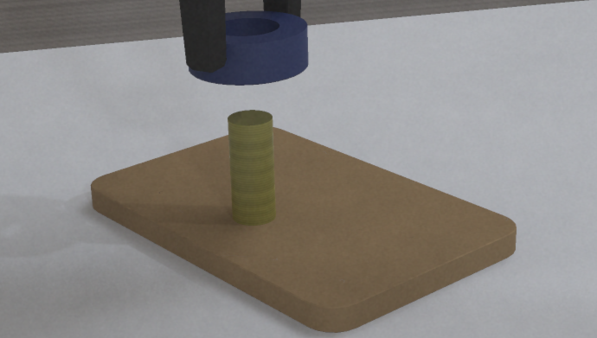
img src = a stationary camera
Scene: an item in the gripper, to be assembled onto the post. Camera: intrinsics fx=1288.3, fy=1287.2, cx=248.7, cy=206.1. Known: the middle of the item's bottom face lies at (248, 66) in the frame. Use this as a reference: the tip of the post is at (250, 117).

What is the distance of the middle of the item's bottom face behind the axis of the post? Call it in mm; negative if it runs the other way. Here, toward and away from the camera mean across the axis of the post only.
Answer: -0.1
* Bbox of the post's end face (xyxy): [227, 109, 272, 125]
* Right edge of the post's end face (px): (272, 116)
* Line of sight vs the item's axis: 73 deg
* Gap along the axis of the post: 11.8 mm
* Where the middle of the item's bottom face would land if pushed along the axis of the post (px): (250, 117)
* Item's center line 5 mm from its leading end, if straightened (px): (247, 44)
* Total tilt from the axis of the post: 1 deg
